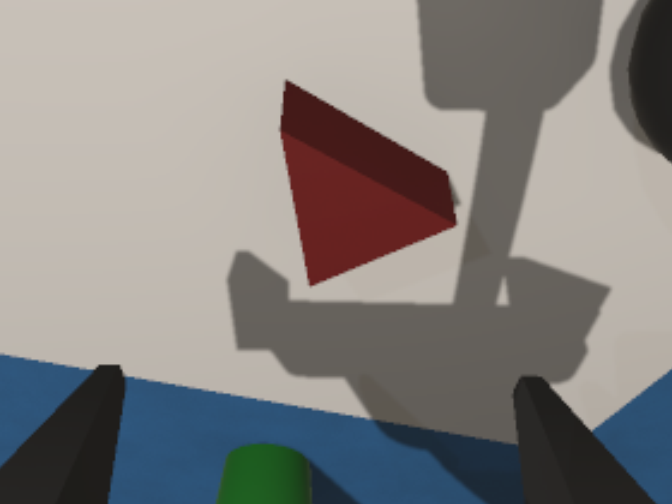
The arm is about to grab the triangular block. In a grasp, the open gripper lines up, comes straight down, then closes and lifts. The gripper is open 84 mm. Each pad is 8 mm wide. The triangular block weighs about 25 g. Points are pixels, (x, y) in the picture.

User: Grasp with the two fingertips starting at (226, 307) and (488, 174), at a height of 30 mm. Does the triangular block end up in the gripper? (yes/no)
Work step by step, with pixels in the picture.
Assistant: Way in: clear.
Between the pads: nothing. They close 6 mm short of it.
Answer: no
